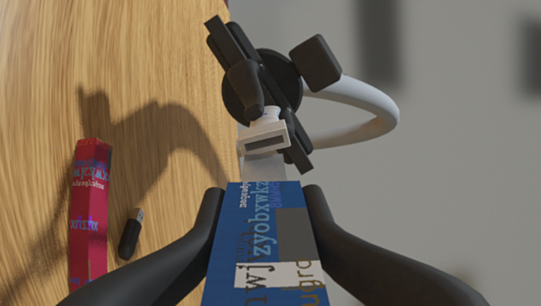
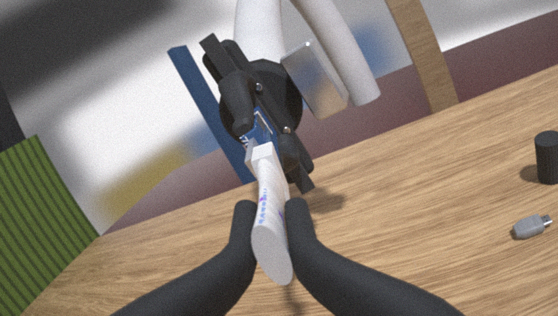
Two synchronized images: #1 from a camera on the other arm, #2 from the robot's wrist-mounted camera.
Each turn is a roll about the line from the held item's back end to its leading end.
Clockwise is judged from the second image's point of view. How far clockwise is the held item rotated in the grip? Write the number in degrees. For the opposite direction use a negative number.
-17
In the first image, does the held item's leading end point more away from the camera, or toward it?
Toward
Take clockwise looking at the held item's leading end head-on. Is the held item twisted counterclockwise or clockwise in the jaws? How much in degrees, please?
17° clockwise
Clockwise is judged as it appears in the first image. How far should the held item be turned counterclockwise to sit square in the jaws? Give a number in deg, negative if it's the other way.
17
